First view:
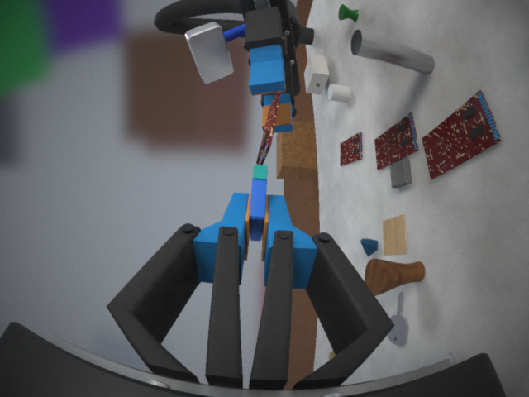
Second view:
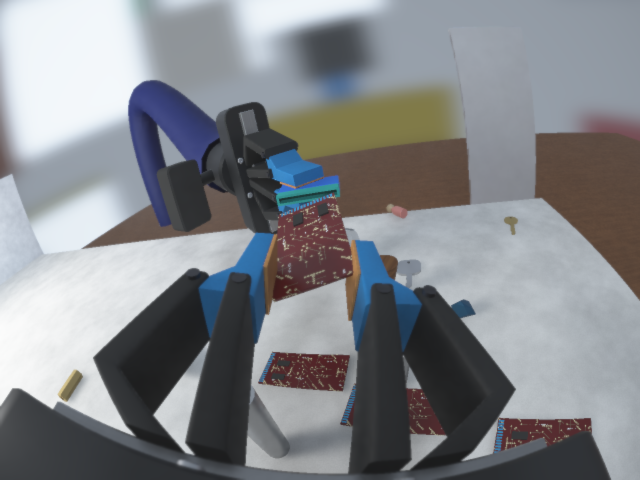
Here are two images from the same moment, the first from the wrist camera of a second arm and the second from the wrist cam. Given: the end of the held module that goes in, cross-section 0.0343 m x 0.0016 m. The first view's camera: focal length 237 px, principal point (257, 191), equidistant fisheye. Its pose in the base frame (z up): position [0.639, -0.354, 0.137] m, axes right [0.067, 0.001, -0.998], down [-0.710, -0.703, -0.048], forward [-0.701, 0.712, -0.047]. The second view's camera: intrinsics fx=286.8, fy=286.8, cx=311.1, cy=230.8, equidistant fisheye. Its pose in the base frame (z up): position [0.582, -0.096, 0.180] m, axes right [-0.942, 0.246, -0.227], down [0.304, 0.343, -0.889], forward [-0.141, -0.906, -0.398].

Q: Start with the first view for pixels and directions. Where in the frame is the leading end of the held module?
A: (261, 165)

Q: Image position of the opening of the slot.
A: (259, 184)

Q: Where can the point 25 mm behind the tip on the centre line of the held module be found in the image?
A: (267, 134)

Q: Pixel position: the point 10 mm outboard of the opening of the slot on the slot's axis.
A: (260, 168)

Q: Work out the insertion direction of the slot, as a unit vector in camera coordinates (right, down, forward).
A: [-0.06, 0.90, -0.44]

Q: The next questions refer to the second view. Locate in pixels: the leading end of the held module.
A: (306, 204)

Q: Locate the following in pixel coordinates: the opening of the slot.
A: (307, 196)

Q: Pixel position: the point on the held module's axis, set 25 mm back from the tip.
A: (308, 227)

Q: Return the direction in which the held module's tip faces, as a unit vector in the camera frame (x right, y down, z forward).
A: [-0.06, -0.53, 0.84]

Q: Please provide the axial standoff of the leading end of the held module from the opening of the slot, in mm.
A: 12.5

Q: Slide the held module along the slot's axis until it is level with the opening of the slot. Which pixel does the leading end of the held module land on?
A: (308, 197)

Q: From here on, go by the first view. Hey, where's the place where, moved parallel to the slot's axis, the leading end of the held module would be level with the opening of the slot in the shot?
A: (259, 185)

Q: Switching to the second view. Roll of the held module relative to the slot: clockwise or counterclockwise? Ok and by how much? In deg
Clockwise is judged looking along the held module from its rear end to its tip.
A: 12° counterclockwise

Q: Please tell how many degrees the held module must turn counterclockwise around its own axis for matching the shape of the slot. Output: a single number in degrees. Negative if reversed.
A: -12

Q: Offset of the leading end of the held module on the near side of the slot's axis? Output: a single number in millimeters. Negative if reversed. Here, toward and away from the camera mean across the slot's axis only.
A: -0.1

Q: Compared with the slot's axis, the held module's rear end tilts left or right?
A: right

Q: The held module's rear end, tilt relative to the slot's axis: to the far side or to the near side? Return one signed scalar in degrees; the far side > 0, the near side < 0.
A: 3

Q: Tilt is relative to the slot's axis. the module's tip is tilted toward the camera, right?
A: yes

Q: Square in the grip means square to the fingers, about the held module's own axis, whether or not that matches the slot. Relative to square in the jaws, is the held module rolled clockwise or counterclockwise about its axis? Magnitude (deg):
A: 26° counterclockwise
